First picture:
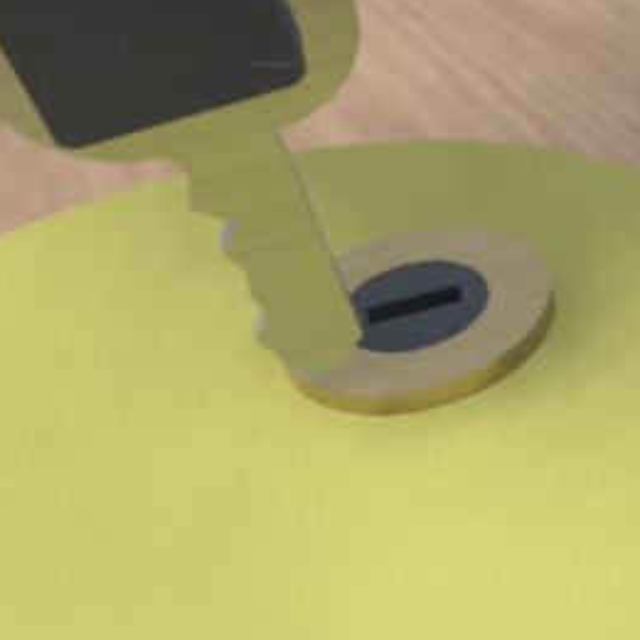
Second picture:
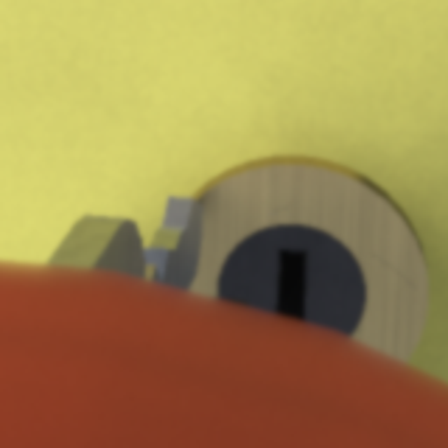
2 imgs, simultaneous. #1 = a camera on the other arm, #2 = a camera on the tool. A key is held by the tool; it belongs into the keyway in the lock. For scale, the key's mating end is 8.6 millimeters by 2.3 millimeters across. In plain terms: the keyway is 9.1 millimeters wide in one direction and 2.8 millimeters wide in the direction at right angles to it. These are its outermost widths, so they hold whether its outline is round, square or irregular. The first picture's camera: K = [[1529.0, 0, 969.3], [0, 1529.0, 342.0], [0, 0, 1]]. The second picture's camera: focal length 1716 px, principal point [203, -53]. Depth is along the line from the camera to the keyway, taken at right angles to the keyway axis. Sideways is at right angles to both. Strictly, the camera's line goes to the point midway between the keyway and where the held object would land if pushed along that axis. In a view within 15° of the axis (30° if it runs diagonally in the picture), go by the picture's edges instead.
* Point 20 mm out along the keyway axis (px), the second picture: [287, 393]
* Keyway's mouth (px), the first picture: [414, 305]
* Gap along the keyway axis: 3.2 mm
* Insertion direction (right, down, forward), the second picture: [0.07, -0.23, 0.97]
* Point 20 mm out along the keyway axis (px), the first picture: [356, 133]
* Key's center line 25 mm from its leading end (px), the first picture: [224, 152]
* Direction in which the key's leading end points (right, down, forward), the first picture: [0.00, 0.68, 0.73]
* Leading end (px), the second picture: [191, 218]
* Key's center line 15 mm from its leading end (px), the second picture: [158, 280]
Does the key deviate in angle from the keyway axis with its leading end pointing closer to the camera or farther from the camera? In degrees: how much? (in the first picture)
Farther, 7 degrees
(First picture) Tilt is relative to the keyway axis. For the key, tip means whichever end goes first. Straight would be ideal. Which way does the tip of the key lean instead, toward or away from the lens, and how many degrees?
Away from the lens, 7°
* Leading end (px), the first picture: [322, 362]
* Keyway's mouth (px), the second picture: [291, 293]
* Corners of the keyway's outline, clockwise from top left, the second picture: [278, 249], [307, 250], [304, 337], [275, 336]
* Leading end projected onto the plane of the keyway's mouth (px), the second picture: [194, 205]
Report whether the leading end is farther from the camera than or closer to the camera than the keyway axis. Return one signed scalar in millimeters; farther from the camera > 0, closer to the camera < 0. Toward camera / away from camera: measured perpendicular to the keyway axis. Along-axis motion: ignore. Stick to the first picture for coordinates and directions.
-8.8
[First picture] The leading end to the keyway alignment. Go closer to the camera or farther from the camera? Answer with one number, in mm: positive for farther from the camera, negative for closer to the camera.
8.8
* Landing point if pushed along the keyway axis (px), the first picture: [332, 388]
